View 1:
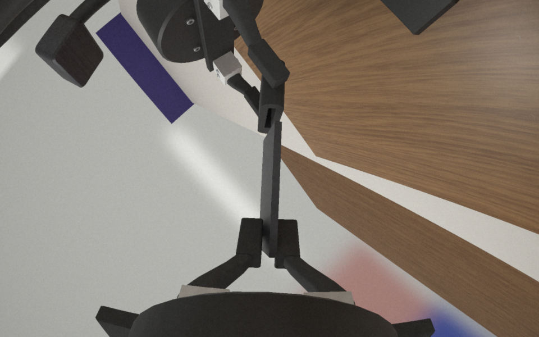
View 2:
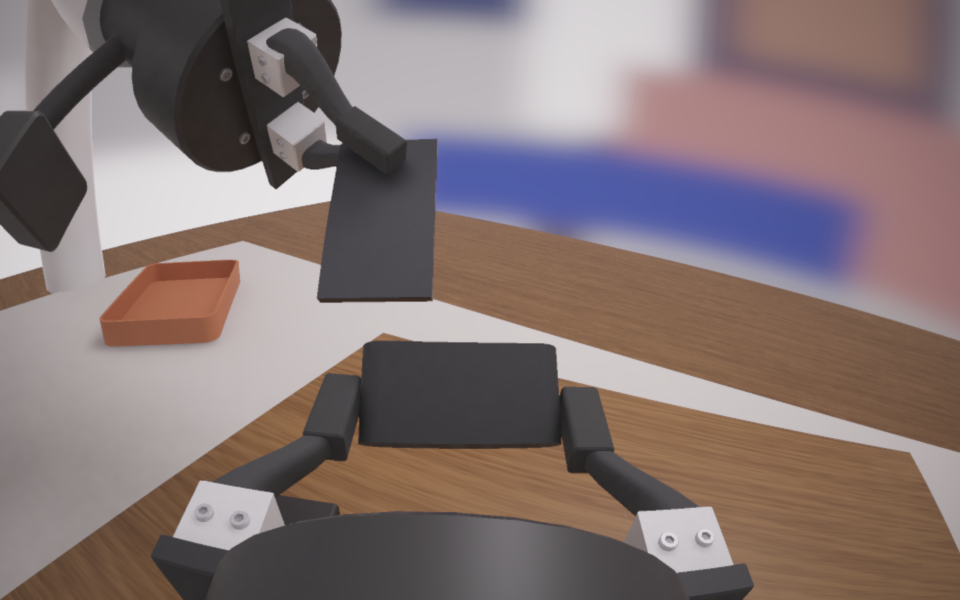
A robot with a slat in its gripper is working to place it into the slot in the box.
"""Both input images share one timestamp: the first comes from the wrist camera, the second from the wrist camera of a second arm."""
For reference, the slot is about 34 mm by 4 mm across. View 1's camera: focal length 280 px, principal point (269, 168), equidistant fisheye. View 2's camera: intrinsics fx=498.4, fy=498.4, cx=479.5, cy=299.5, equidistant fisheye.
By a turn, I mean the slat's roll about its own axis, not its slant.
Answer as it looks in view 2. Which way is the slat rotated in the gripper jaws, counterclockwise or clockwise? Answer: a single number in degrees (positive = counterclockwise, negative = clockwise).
10
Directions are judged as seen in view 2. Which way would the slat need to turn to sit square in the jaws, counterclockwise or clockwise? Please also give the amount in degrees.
10° clockwise
